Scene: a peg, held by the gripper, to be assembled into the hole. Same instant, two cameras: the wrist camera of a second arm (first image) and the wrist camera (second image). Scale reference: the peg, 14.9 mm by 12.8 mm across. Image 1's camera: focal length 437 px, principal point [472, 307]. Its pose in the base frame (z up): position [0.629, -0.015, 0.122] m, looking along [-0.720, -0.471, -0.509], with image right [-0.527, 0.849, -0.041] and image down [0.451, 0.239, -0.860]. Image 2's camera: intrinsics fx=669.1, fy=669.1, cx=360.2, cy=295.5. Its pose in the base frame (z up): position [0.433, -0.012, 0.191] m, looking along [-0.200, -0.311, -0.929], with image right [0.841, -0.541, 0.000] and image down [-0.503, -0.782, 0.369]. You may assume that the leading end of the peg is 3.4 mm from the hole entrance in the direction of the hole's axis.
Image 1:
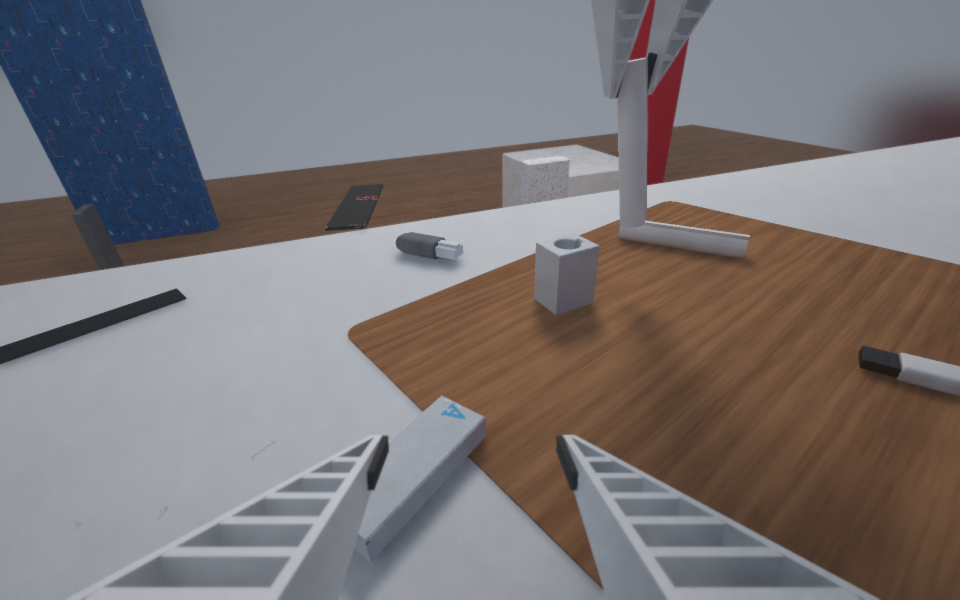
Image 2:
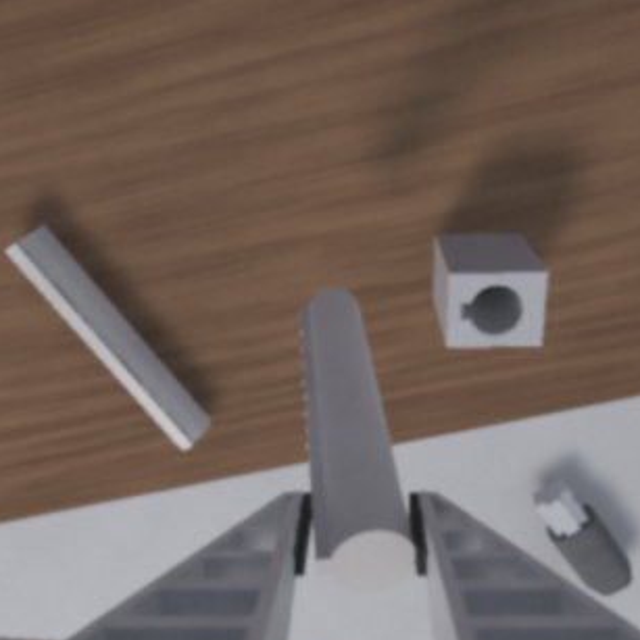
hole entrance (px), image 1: [567, 243]
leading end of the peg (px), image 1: [632, 223]
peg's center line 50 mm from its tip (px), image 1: [631, 126]
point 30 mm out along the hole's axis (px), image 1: [571, 185]
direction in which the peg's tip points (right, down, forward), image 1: [0.18, 0.86, 0.47]
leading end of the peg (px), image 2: [333, 311]
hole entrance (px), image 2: [496, 310]
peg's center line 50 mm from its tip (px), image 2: [353, 439]
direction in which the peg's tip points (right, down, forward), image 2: [-0.11, -0.45, 0.89]
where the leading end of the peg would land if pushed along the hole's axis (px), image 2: [333, 306]
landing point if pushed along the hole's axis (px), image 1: [631, 229]

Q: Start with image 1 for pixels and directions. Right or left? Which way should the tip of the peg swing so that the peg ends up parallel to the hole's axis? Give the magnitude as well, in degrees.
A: left, 8°

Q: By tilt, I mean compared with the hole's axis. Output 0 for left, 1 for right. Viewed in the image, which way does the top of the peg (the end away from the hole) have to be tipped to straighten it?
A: 1

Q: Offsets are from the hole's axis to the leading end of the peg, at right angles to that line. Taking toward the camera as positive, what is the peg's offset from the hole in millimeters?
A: -26.8 mm

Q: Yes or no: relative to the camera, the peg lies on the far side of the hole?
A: Yes

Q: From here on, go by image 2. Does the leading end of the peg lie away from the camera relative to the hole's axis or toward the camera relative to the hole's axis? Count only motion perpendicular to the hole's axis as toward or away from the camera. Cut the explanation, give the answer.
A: toward

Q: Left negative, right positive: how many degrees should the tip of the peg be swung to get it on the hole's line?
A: 5°
